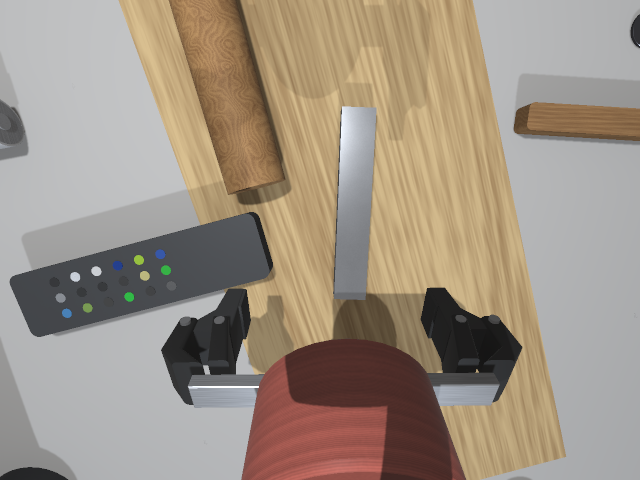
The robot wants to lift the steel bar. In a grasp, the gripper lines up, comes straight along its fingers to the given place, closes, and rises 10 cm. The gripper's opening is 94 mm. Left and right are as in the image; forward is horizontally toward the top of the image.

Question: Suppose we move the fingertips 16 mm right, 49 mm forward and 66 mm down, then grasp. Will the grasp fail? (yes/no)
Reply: no

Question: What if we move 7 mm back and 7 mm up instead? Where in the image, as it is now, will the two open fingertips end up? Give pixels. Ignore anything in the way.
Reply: (246, 322) and (427, 321)

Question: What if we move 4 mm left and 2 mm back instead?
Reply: (242, 308) and (416, 307)

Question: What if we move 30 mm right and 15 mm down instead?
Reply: (305, 296) and (465, 295)

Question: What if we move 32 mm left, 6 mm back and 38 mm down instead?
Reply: (212, 293) and (354, 292)
